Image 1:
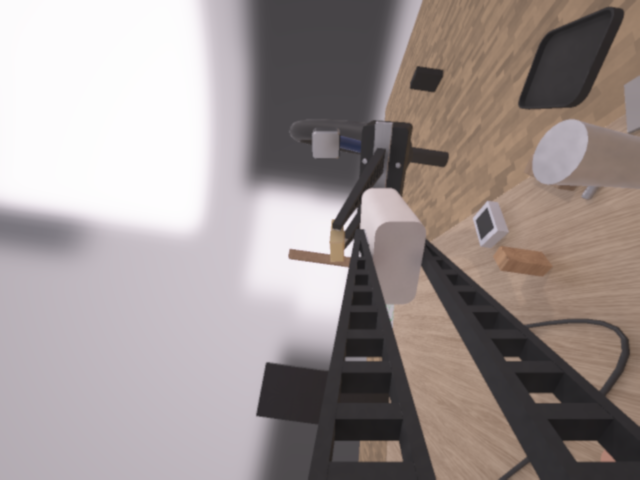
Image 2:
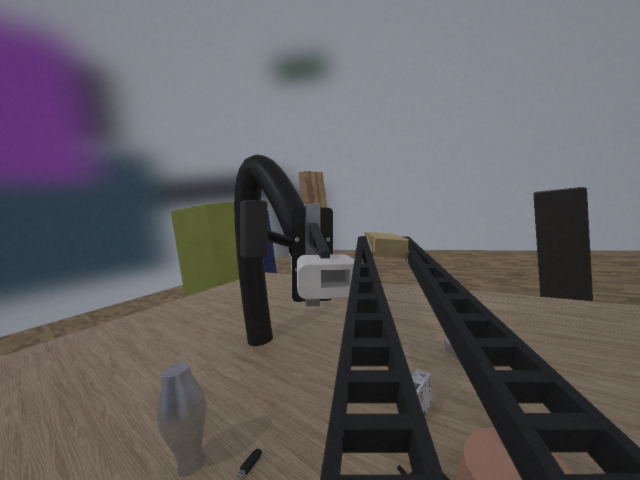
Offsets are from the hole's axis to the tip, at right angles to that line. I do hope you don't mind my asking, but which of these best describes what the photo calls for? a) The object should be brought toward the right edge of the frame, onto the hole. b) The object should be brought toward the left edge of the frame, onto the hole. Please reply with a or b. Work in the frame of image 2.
b

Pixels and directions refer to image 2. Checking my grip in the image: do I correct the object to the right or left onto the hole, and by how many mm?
Left, 23.2 mm

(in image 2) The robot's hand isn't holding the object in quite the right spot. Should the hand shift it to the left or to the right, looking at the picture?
It should shift it to the left.

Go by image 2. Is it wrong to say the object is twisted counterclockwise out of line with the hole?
Yes

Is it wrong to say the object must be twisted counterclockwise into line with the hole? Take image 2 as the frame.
No

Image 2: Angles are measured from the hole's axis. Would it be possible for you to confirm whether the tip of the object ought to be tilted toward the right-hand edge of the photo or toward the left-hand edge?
It ought to be tilted toward the left-hand edge.

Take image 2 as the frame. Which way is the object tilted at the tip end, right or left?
Right

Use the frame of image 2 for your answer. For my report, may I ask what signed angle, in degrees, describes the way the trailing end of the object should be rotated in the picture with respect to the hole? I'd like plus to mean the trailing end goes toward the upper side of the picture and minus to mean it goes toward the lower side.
+3.2°

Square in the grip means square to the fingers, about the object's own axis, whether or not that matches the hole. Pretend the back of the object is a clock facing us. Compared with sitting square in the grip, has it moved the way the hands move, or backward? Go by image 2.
It has moved the way the hands move, 3.7°.

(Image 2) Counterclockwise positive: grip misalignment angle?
-3.7°

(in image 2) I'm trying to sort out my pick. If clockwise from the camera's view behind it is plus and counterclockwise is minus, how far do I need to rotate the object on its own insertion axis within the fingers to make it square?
-3.7°

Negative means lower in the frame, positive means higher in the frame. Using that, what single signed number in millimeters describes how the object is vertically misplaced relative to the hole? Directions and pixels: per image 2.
+22.5 mm
